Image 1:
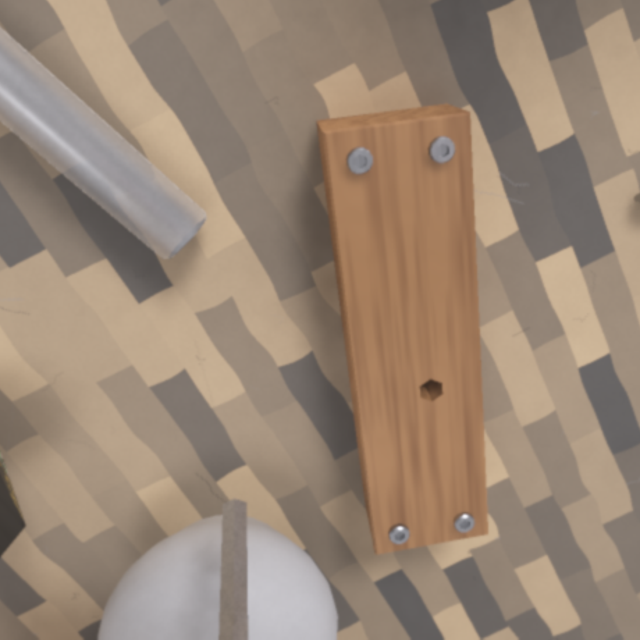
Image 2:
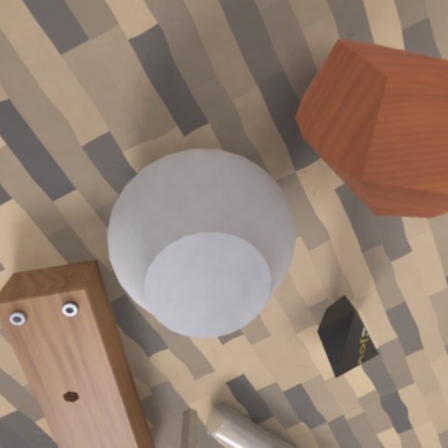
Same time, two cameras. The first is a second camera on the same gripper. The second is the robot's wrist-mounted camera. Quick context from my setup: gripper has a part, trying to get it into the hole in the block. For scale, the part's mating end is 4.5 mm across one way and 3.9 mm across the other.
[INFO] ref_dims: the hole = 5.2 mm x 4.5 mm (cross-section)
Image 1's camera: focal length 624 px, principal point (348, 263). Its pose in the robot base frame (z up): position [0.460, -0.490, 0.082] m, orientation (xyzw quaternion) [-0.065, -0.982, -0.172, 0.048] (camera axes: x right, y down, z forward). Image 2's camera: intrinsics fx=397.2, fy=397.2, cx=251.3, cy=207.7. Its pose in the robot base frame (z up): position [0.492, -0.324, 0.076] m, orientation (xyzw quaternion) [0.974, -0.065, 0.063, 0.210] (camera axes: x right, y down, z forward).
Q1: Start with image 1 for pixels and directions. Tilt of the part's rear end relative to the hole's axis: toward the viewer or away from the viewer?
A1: Away
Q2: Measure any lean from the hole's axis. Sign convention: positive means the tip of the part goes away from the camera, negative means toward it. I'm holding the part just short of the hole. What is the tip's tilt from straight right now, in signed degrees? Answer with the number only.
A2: -10
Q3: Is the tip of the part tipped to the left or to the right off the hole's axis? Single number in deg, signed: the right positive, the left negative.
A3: 0
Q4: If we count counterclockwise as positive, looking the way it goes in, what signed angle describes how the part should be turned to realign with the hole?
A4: 9°
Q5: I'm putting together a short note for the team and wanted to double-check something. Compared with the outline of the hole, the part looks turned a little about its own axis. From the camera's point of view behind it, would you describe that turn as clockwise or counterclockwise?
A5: Clockwise
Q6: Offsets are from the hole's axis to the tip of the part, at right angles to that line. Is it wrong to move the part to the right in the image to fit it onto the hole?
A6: No
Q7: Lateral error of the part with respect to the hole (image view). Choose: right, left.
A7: Left
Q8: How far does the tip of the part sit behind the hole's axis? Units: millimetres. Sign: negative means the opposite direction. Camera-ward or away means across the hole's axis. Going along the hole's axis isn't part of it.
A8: 3.0
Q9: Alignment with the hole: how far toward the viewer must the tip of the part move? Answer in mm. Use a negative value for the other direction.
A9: 3.0
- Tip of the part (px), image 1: (234, 506)
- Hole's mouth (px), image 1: (431, 390)
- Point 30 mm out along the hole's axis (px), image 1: (479, 495)
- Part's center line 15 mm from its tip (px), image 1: (234, 592)
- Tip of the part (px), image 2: (190, 414)
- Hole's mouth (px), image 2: (71, 396)
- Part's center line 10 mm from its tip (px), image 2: (188, 443)
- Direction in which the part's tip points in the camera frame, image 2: [-0.12, -0.23, 0.97]
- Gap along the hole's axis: 18.3 mm
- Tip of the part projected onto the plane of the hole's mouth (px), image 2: (189, 364)
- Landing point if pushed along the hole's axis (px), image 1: (240, 440)
